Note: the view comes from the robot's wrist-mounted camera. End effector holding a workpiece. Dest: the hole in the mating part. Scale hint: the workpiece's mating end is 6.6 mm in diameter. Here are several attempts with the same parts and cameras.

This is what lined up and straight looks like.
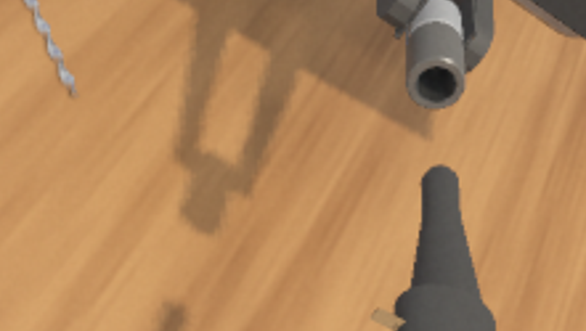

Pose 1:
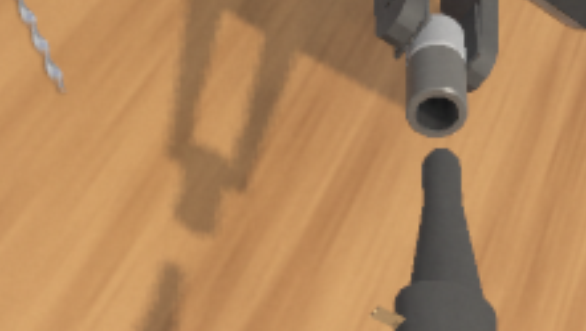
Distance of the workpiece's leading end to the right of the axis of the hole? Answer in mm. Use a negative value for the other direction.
0.5
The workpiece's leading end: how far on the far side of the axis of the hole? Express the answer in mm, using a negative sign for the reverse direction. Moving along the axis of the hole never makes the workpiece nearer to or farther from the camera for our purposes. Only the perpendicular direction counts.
-3.4
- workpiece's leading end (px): (441, 159)
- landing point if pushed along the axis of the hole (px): (439, 98)
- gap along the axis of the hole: 16.4 mm

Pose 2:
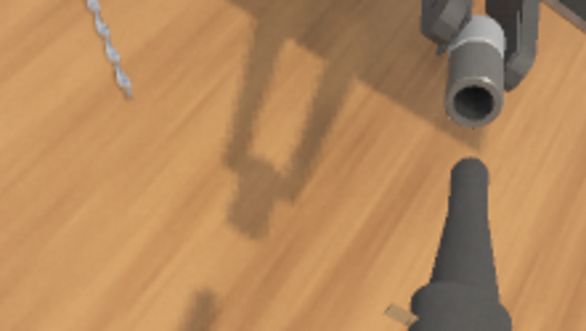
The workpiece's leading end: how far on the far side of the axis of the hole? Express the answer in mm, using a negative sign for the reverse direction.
-4.9
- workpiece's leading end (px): (469, 168)
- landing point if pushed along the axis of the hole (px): (474, 81)
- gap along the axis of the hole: 27.0 mm

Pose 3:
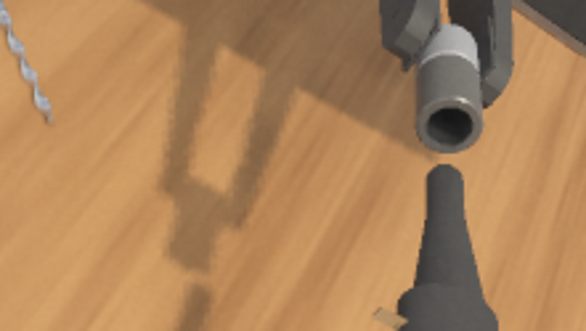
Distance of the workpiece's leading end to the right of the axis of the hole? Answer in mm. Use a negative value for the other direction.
-1.3
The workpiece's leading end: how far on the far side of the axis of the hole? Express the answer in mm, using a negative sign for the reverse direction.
8.4
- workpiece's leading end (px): (444, 175)
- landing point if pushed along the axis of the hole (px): (443, 168)
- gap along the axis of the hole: 1.9 mm

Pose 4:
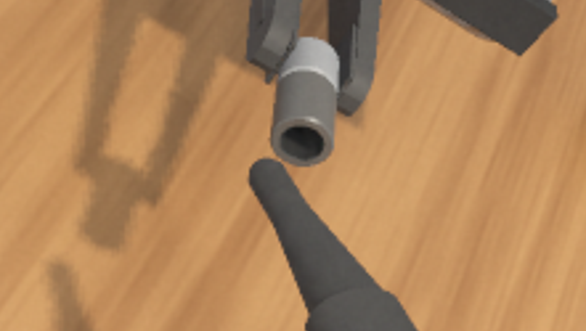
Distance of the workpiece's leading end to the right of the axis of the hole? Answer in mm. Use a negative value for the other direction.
-6.2
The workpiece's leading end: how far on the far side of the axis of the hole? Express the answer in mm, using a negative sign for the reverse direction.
-4.4
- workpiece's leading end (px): (262, 169)
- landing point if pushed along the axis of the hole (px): (268, 119)
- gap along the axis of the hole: 12.8 mm

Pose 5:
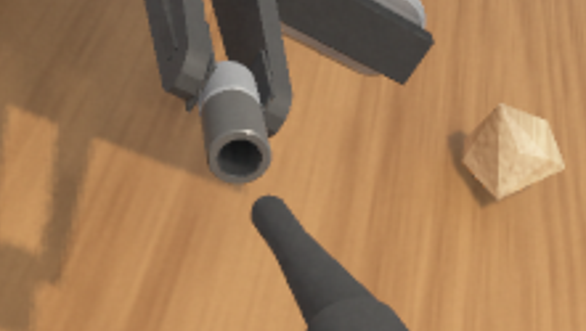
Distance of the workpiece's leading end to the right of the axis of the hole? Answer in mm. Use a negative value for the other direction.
2.6
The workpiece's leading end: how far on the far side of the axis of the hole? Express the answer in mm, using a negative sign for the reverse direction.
3.9
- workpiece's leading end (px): (264, 207)
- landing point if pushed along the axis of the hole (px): (257, 173)
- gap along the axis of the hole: 9.8 mm

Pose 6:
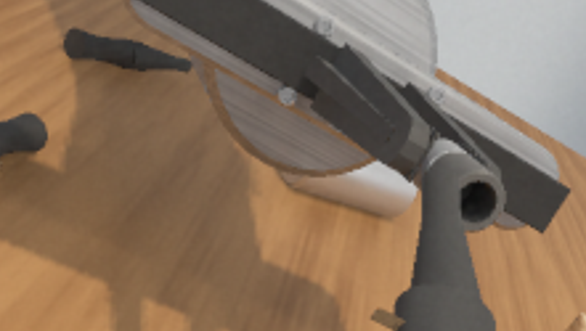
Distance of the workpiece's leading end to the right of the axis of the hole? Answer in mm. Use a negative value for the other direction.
-7.6
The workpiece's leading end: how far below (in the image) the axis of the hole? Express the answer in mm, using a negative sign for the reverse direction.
-5.8
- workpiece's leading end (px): (439, 176)
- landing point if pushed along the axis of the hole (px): (436, 173)
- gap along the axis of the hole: 1.7 mm

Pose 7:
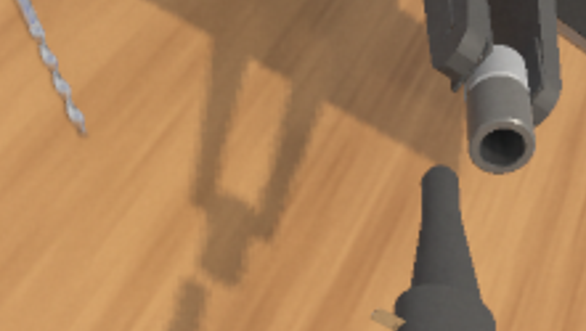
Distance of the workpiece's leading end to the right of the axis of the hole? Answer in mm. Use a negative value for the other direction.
-11.0
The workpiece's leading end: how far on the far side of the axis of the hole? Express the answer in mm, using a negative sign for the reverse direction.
4.4
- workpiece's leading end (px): (439, 176)
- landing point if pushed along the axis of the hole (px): (439, 175)
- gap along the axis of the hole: 0.2 mm
